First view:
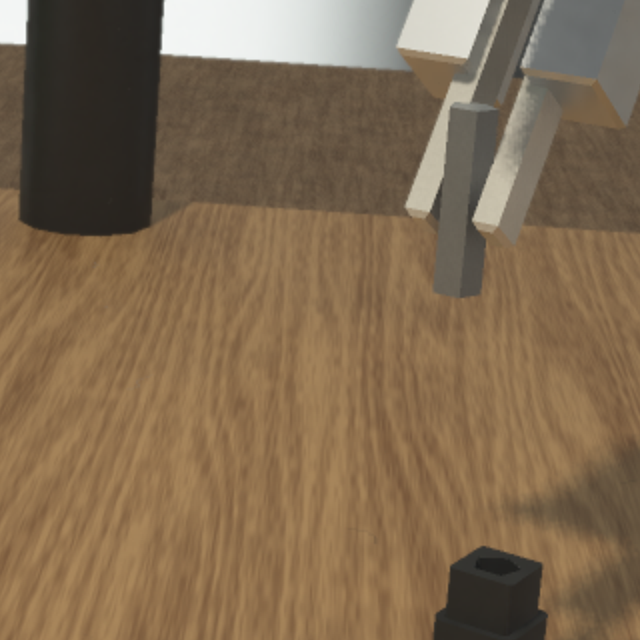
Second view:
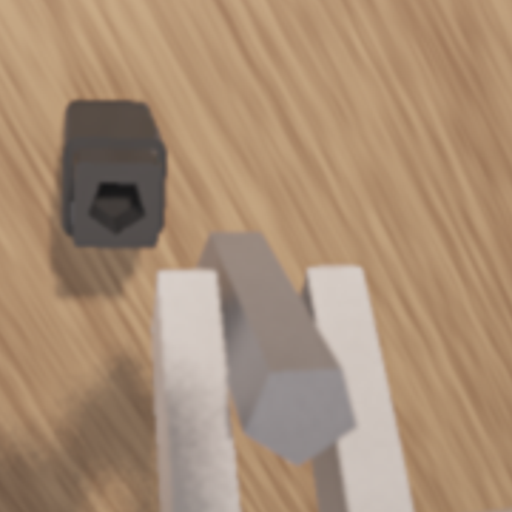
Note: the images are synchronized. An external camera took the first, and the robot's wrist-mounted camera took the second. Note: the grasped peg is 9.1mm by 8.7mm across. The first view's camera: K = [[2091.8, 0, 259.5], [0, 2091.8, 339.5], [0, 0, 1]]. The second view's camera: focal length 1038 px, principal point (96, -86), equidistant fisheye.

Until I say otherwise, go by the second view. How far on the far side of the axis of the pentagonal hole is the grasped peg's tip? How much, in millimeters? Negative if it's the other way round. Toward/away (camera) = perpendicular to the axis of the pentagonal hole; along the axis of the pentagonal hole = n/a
-6
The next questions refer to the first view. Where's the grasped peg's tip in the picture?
(455, 291)
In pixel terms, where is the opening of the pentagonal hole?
(496, 565)
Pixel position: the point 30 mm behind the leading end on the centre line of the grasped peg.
(470, 134)
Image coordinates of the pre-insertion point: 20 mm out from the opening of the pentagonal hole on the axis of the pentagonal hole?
(506, 470)
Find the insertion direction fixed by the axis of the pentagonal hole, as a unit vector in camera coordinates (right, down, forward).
[-0.06, 0.95, 0.30]
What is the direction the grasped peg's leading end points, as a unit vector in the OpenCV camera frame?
[-0.06, 0.96, 0.28]
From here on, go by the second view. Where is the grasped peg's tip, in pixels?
(233, 265)
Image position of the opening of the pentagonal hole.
(117, 206)
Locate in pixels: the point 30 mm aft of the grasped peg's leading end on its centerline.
(289, 385)
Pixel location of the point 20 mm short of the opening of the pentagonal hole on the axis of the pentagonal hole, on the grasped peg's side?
(123, 244)
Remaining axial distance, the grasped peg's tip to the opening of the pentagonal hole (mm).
56 mm
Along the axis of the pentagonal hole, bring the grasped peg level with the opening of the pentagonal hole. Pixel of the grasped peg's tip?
(180, 151)
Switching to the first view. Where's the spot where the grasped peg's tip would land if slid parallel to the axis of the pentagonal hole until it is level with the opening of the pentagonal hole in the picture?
(429, 566)
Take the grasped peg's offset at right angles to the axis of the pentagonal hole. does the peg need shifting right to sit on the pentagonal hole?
yes
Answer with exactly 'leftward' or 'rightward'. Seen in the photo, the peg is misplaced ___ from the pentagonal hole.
leftward
